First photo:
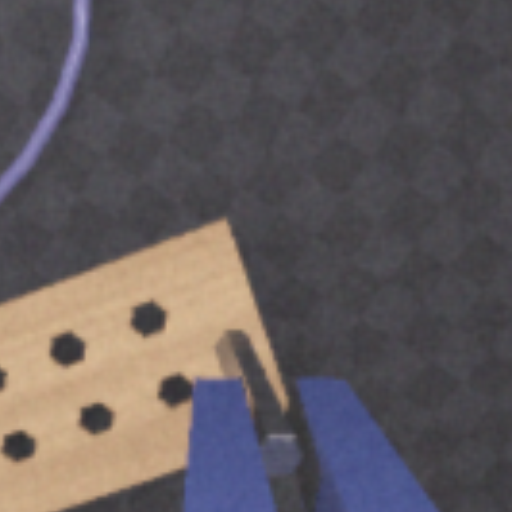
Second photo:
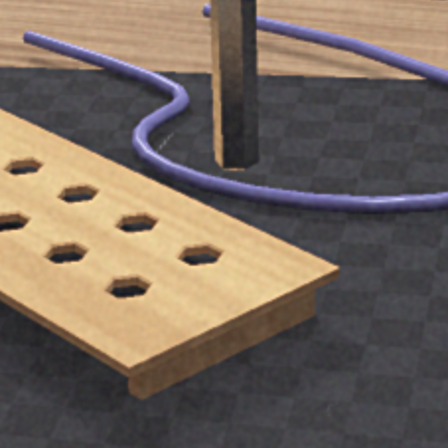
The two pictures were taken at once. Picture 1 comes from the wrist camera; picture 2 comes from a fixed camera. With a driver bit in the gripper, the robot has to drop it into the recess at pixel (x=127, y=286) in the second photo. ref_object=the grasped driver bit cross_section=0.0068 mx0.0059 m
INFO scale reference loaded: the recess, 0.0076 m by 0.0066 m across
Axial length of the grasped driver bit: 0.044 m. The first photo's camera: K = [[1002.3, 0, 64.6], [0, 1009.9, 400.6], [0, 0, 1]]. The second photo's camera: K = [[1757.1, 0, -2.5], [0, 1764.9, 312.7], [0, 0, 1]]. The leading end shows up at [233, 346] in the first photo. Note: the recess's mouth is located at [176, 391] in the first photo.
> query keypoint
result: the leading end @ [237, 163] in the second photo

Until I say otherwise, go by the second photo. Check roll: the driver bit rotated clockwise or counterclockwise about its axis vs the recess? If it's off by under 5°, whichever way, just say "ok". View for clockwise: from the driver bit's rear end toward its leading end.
clockwise

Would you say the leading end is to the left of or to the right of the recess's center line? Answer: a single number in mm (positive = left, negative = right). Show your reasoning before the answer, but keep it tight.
Leading end at [237, 163], recess at [127, 286]
Gap along the axis ≈ 21.6 mm
Pushed straight in, it lands at [240, 286]
Its miss has a component of 112.2 px right
Scale that way ≈ 6.27 px/mm
Offset = 112.2 / 6.27 = 17.9 mm
Final answer: -17.9

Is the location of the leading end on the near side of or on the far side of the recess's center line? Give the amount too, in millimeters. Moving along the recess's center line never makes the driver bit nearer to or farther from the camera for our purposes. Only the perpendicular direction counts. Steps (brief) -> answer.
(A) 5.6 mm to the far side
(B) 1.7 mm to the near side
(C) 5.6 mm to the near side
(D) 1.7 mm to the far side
The second photo: leading end at [237, 163], recess at [127, 286]
The first photo: leading end at [233, 346], recess at [176, 391]
Let g be the gap along the axis, d the offset away from the second photo's camera, and s the offset to the right in the second photo
s ≈ 17.9 mm
In the second photo it looks 17.7 mm out along the axis: 0.88 g + 0.48 d - 0.02 s = 17.7
In the first photo it looks 10.9 mm across the axis (right is positive): -0.85 d + 0.53 s = 10.9
Solving: g = 21.4 mm, d = -1.7 mm
Final answer: B

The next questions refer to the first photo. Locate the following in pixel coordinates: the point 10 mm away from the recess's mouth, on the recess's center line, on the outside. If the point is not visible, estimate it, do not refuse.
[180, 411]

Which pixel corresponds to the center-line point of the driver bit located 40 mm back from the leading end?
[274, 446]

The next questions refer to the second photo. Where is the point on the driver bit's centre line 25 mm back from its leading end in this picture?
[233, 7]

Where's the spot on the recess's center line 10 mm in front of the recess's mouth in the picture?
[124, 230]

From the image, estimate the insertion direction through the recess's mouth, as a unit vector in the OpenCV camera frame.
[0.09, 0.87, 0.49]

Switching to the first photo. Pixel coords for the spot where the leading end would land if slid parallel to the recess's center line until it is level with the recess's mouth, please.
[218, 309]

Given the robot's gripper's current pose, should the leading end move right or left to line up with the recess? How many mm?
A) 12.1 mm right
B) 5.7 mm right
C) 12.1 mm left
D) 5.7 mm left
C

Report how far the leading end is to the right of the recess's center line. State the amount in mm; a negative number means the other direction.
12.1
